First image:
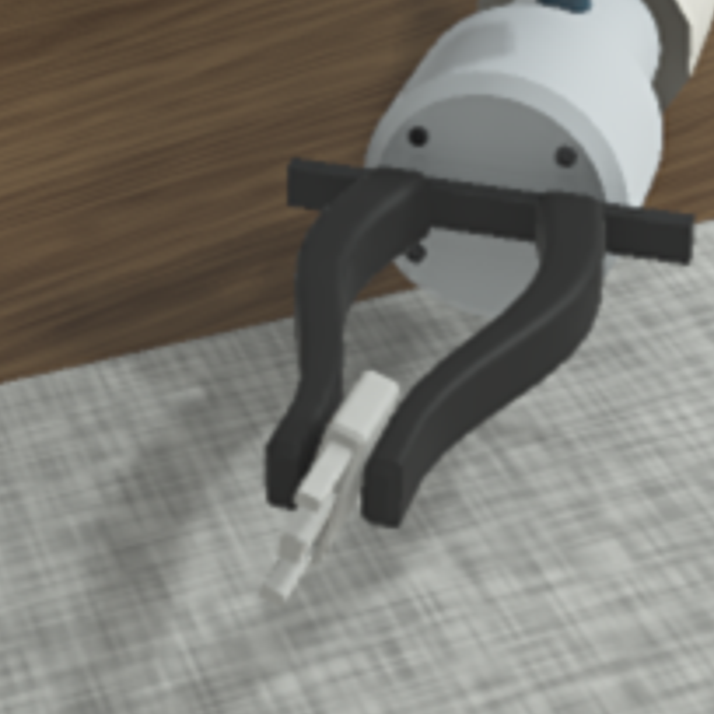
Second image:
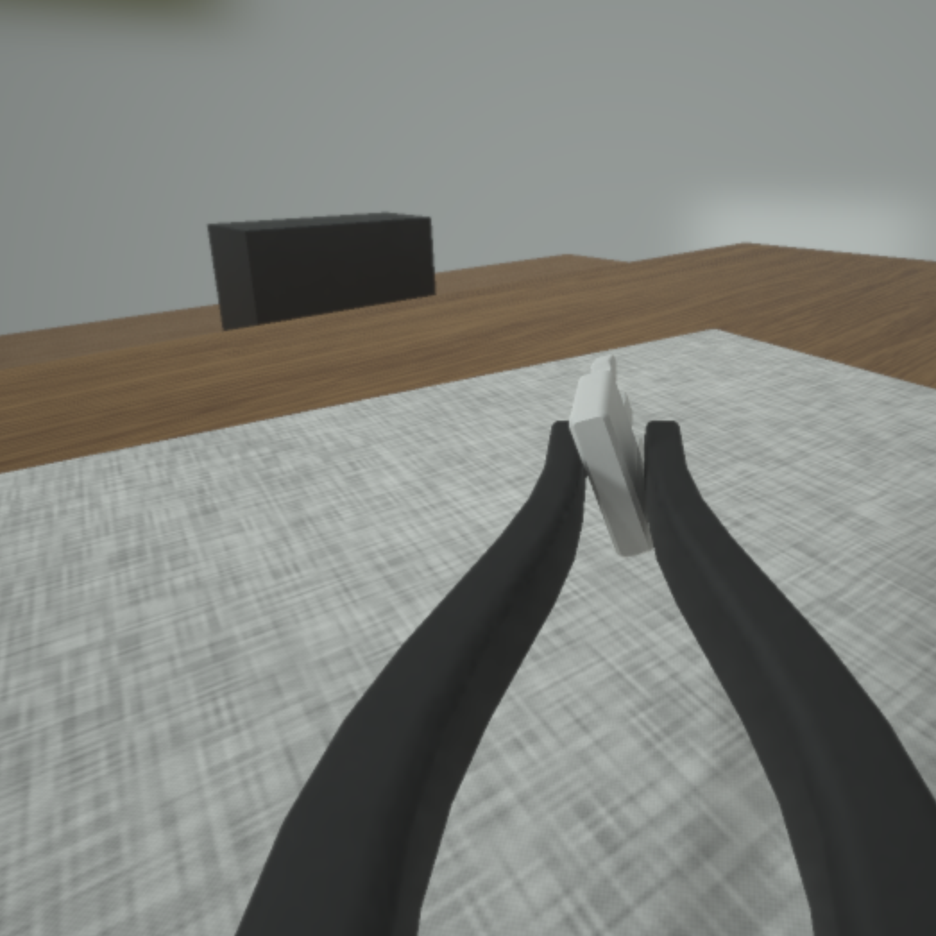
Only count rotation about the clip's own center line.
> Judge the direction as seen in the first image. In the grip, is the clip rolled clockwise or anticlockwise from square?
clockwise

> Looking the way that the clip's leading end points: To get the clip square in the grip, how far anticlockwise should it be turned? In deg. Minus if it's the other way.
-18

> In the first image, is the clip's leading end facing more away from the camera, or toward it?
toward
